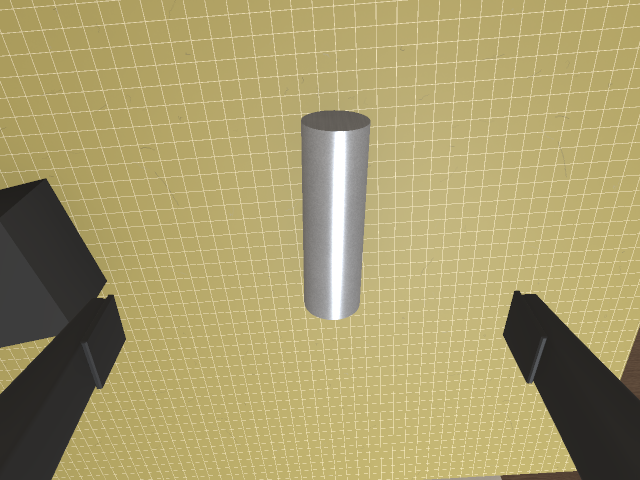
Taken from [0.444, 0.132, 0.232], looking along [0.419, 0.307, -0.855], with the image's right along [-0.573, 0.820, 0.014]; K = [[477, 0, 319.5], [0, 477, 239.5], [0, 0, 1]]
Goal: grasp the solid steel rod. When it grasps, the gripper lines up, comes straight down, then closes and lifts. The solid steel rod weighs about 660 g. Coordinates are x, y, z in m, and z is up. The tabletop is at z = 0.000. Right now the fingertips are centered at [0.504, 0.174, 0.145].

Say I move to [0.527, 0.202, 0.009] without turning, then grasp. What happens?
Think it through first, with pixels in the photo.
Open fingertips: [244, 194] and [420, 193]
Their height above the table: 0.009 m
Way in: clear.
The fingers overlap it by 0.023 m from their tips.
Width at the pads: 0.031 m
Once gripped, the pads press on it head-on.
Weight: about 660 g
Center of mass: [333, 221], 0.012 m horizontally from the middle of where it's gripped
The pads can hold that.
Answer: It's held firmly, and lifts cleanly.
